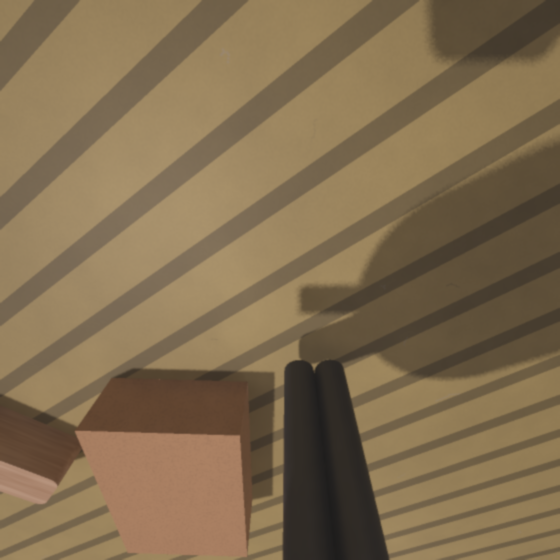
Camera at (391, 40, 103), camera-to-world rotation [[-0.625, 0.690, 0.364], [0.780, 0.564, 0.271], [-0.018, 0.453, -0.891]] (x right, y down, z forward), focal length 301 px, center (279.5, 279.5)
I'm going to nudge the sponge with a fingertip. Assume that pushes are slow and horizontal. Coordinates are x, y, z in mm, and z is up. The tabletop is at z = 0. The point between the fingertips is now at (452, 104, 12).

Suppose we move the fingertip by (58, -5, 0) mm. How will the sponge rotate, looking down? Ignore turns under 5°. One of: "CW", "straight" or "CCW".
CCW
